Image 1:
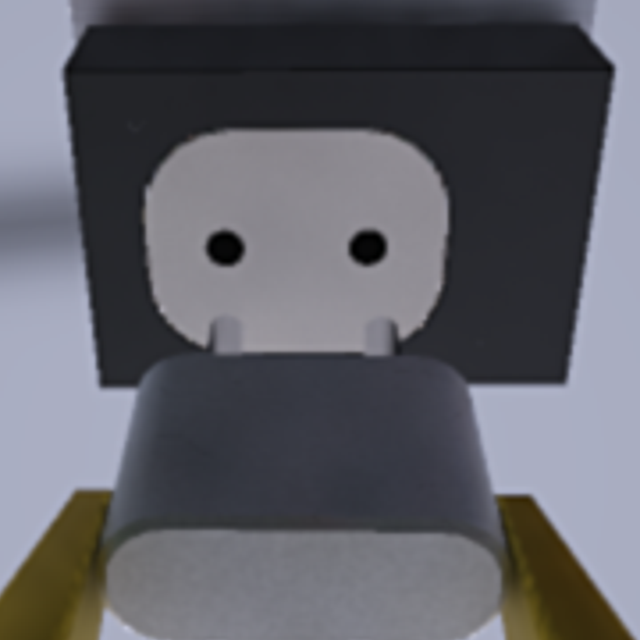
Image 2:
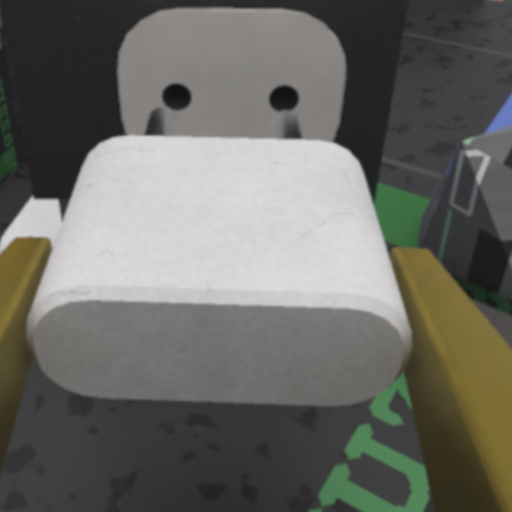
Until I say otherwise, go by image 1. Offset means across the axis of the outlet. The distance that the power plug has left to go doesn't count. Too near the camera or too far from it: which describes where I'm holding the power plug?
Too far from it.
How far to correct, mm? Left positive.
0.6 mm
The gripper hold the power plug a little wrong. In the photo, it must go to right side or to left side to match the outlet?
Left side
